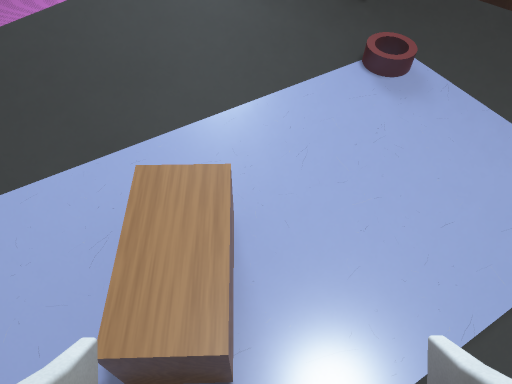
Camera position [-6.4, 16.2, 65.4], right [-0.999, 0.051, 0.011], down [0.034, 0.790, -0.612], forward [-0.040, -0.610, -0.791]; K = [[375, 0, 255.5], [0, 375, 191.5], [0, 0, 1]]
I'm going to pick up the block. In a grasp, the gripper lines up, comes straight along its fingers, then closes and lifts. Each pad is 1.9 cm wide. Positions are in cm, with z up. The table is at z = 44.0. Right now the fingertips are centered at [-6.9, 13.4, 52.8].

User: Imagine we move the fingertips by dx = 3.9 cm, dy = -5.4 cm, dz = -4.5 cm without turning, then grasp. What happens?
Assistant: It's held firmly, and lifts cleanly.

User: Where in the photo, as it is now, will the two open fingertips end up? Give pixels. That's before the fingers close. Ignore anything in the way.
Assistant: [69, 275] and [280, 274]

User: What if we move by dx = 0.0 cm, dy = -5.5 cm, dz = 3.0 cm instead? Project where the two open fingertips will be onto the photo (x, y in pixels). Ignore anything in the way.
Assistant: [102, 169] and [407, 170]

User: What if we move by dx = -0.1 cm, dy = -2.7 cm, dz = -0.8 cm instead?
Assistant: [124, 294] and [399, 293]

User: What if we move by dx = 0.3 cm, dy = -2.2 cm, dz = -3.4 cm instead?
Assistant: [128, 330] and [372, 328]
